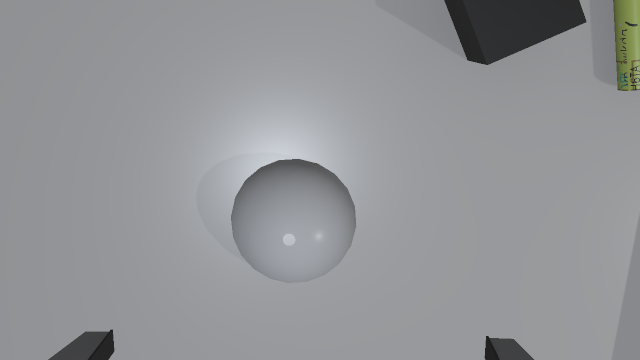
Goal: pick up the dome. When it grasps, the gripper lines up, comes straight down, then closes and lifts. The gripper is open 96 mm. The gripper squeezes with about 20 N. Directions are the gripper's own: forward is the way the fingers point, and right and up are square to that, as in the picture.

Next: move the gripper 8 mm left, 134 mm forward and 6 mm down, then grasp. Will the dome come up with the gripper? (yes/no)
no

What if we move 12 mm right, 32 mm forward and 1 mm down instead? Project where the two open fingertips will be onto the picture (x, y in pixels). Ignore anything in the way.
[189, 295] and [502, 300]

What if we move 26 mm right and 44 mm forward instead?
[238, 278] and [535, 282]

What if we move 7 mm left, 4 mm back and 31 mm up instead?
[72, 230] and [469, 235]

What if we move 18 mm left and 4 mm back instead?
[39, 346] and [417, 353]
